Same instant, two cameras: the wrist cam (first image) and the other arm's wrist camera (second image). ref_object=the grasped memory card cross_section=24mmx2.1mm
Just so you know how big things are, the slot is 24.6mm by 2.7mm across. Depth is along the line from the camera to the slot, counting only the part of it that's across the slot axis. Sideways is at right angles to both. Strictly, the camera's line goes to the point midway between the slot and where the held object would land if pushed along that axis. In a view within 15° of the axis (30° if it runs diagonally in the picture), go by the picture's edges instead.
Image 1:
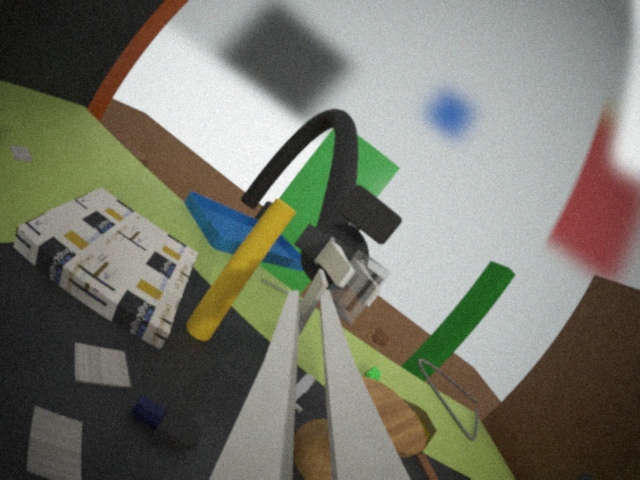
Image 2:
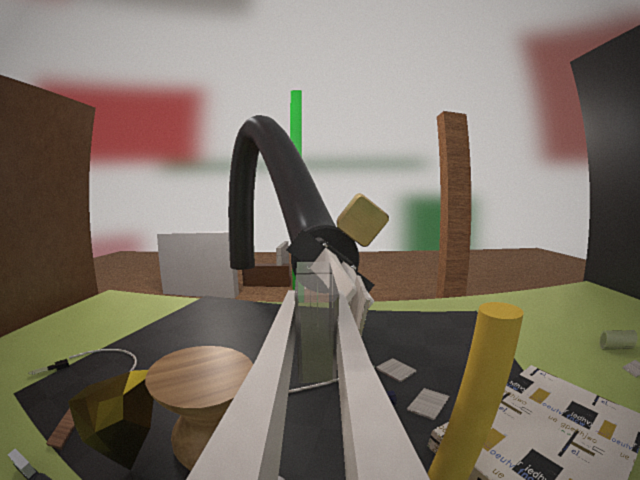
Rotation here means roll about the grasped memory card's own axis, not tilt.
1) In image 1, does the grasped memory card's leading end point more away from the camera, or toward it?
away
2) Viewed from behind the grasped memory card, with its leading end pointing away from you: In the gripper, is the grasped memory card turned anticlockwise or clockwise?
clockwise
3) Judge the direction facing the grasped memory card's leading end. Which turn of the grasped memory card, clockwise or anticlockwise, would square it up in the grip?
clockwise
